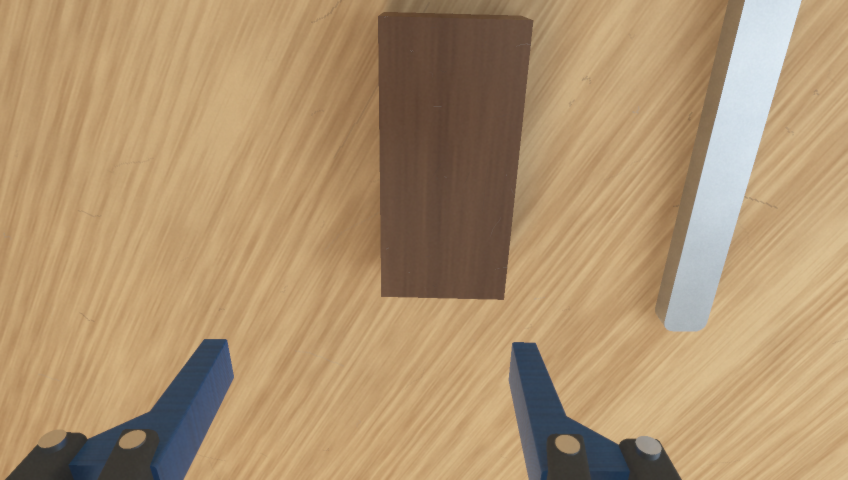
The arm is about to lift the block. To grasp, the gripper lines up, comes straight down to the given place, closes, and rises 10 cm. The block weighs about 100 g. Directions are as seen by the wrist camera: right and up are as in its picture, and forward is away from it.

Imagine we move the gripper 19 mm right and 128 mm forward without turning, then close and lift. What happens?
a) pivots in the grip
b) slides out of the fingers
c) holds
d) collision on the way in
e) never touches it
e
